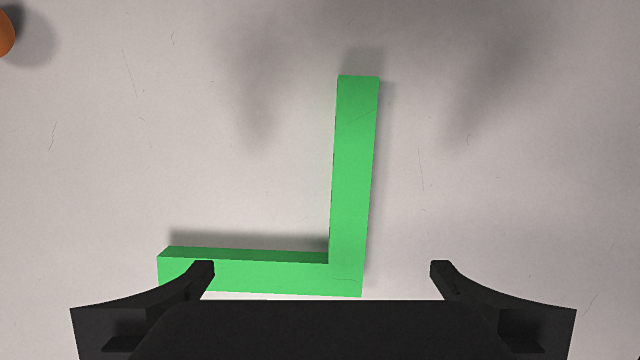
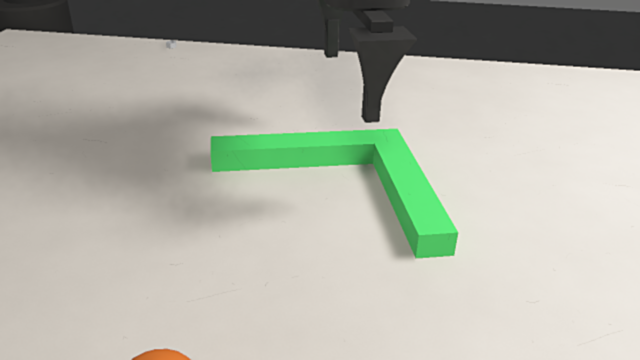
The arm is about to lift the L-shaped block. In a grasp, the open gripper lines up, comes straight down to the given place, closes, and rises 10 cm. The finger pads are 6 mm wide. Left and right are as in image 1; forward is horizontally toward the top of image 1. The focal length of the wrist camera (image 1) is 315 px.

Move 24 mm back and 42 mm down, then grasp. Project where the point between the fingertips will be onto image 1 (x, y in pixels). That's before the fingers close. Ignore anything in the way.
(321, 270)

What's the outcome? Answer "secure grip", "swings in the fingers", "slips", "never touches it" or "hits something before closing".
never touches it

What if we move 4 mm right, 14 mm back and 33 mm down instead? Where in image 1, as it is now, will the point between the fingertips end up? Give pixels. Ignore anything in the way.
(329, 263)

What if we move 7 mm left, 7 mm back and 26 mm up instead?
(302, 319)

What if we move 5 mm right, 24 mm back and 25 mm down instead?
(331, 285)

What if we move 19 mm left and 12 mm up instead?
(274, 282)

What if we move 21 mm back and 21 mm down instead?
(321, 284)

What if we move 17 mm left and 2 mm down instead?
(284, 266)

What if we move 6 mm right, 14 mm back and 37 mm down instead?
(332, 258)
